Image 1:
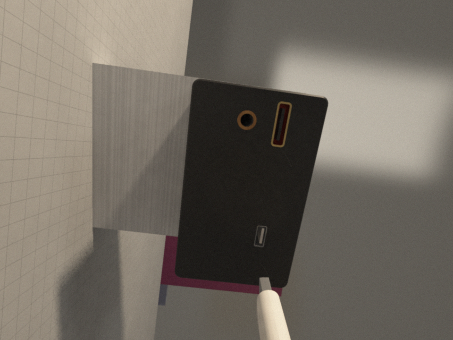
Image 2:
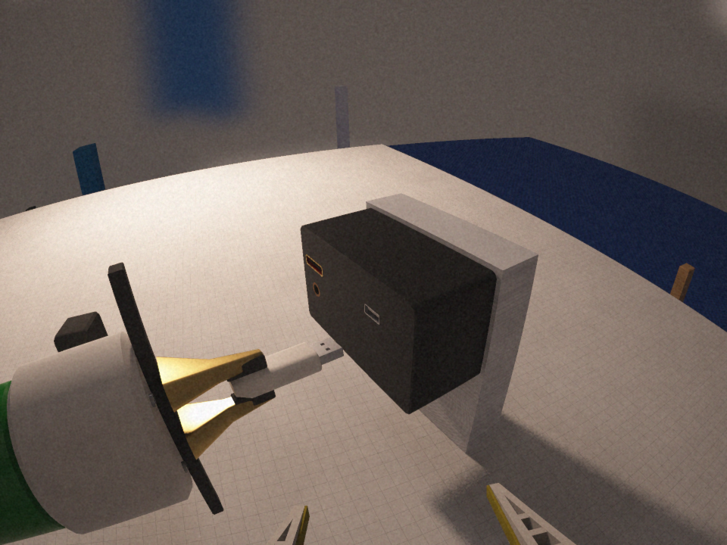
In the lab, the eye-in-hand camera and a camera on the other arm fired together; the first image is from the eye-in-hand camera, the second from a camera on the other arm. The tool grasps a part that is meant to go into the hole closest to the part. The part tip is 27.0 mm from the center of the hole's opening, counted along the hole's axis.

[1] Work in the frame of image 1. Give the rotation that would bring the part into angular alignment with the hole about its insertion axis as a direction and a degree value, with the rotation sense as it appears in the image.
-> clockwise 9 deg

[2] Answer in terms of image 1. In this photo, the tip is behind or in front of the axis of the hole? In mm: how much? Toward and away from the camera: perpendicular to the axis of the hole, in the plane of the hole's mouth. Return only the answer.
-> behind, 11.6 mm

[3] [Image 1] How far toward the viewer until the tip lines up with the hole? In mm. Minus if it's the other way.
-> 11.6

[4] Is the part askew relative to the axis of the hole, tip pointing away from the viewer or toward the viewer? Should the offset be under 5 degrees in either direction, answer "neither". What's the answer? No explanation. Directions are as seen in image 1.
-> neither
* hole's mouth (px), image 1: (260, 236)
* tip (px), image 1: (263, 287)
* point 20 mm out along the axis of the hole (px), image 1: (265, 257)
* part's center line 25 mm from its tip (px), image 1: (272, 331)
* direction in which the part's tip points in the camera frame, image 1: [-0.01, -0.25, 0.97]
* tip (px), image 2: (337, 346)
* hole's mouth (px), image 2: (371, 314)
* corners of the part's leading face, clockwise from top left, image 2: (330, 337), (342, 347), (344, 356), (331, 345)
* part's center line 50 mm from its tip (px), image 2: (232, 386)
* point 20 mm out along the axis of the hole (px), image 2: (336, 327)
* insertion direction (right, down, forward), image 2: [0.85, -0.28, 0.45]
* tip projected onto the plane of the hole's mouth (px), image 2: (386, 326)
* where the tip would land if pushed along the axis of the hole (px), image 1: (257, 255)
